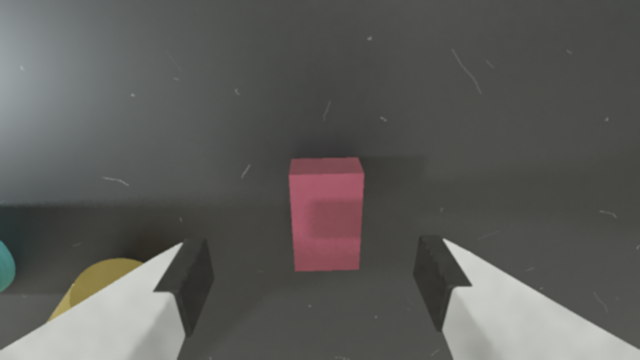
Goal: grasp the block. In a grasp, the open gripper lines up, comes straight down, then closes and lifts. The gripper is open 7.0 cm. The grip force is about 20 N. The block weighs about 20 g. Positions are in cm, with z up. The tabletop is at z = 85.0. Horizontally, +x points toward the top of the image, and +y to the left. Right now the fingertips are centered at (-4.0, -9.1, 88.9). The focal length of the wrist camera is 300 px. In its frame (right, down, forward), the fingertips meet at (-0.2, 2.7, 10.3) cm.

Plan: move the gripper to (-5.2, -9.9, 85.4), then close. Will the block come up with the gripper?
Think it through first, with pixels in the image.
Open fingertips: (255, 227) and (404, 225)
Their height above the table: 0.4 cm
Way in: clear.
The fingers overlap it by 1.3 cm from their tips.
Width at the pads: 2.8 cm
Once gripped, the pads press on it head-on.
Weight: about 20 g
Center of mass: (325, 215), 0.9 cm horizontally from the middle of where it's gripped
The pads can hold that.
Answer: Yes.

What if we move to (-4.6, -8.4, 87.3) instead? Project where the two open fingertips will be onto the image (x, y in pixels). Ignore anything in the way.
(208, 243) and (384, 240)

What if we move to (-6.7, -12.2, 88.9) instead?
(304, 313) and (485, 309)

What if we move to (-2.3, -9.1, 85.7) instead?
(228, 173) and (397, 172)

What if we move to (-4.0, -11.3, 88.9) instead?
(276, 258) and (478, 254)
